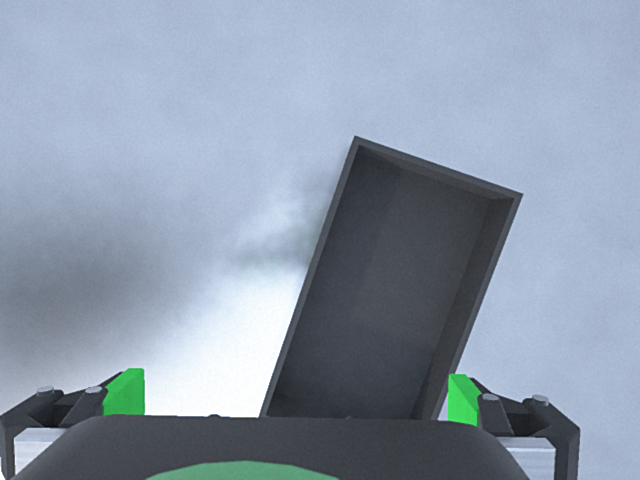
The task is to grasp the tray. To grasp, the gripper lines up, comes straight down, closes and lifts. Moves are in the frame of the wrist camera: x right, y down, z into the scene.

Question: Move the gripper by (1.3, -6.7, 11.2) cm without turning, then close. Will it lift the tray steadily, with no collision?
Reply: Yes.

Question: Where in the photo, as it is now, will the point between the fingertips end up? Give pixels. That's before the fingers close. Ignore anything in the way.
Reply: (326, 221)

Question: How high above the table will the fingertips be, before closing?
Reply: 1.6 cm

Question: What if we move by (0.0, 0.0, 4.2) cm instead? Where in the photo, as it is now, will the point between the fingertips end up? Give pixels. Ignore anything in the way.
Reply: (301, 360)

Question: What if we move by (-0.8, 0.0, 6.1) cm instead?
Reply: (287, 350)
